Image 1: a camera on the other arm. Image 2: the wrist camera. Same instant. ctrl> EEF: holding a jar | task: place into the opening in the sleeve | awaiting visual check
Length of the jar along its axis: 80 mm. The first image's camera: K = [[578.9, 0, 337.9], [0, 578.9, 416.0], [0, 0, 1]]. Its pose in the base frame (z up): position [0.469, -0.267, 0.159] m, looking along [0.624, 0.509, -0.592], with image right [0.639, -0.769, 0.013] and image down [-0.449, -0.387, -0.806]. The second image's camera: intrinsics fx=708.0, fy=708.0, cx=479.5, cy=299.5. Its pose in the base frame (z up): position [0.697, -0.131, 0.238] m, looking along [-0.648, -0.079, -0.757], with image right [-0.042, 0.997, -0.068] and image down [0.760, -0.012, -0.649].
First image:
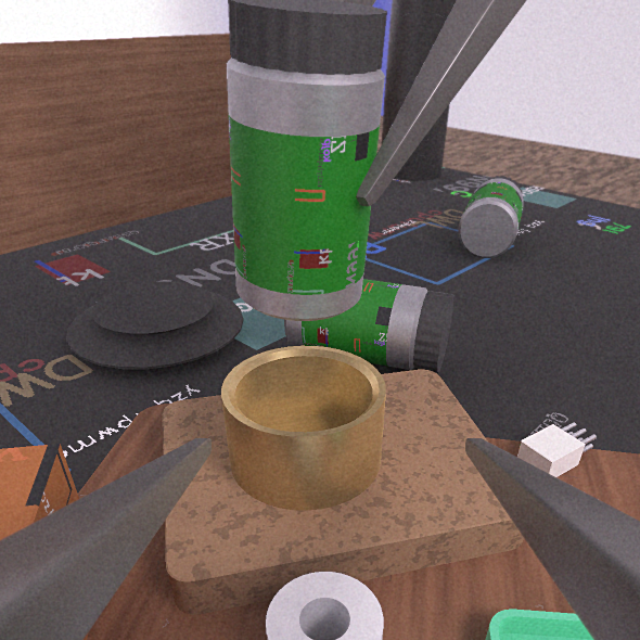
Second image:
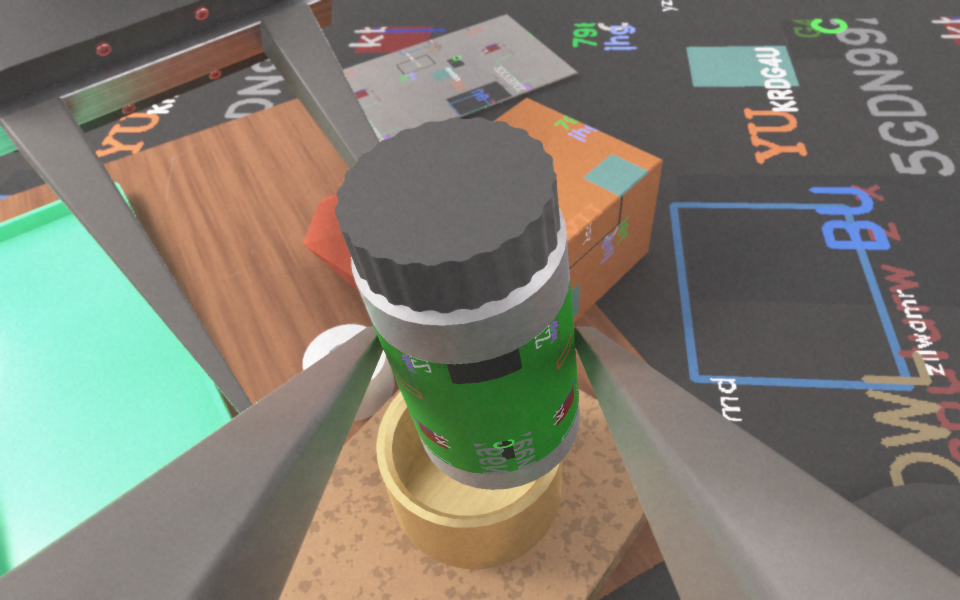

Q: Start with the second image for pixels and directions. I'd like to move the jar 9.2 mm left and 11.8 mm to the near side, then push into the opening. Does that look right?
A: Not yet. That move goes the wrong way. Swing the jar's top 4° right, pivoting on its lower end. Shift the jar 9.2 mm left and 11.8 mm to the far side. Then push it straight in.
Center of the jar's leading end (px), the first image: (299,292)
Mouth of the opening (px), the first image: (304,386)
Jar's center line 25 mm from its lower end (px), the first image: (301,219)
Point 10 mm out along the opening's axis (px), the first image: (303,361)
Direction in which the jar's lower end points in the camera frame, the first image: [-0.07, 0.77, 0.63]
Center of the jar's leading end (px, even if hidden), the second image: (499,418)
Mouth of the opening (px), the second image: (469,437)
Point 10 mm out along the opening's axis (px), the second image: (466,420)
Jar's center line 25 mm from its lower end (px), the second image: (486,363)
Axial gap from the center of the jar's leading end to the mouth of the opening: 27.9 mm
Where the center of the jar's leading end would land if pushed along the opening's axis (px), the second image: (504,468)
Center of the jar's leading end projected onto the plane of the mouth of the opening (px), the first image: (301,363)
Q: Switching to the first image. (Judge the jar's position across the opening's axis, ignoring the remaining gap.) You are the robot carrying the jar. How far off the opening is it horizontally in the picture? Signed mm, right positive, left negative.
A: -0.8 mm
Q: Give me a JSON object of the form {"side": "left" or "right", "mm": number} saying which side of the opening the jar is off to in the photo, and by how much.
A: {"side": "left", "mm": 0.8}
